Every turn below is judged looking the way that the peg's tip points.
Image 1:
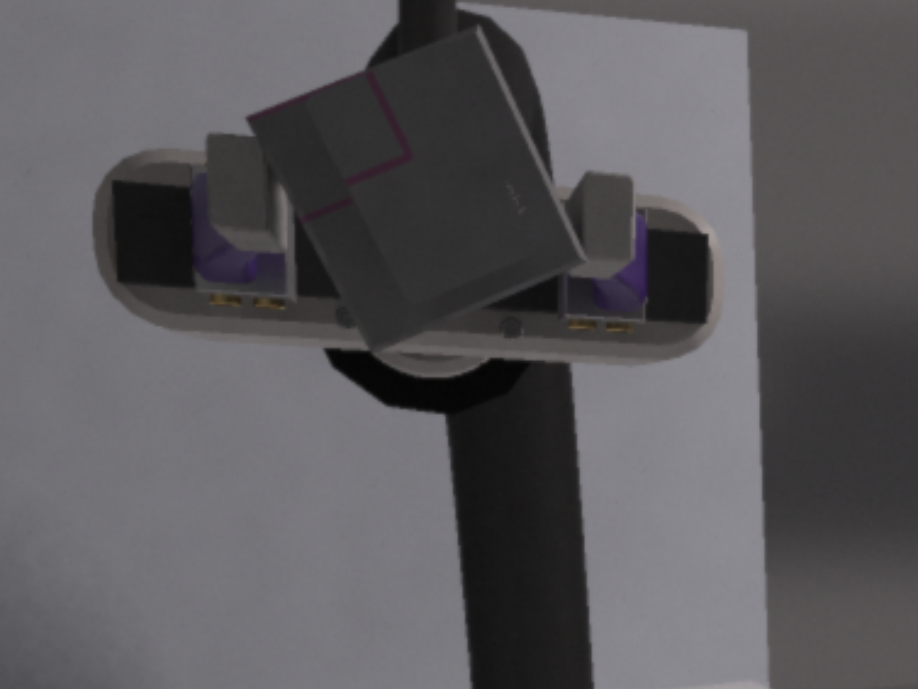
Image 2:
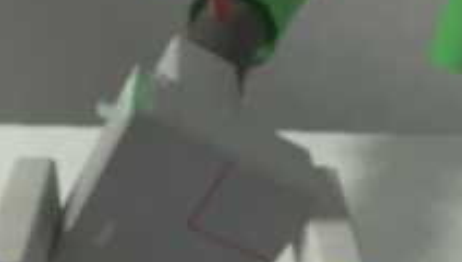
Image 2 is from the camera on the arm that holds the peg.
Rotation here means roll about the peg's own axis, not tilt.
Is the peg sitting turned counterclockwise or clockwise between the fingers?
clockwise

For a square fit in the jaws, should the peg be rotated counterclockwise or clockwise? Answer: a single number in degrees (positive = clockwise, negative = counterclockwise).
-27
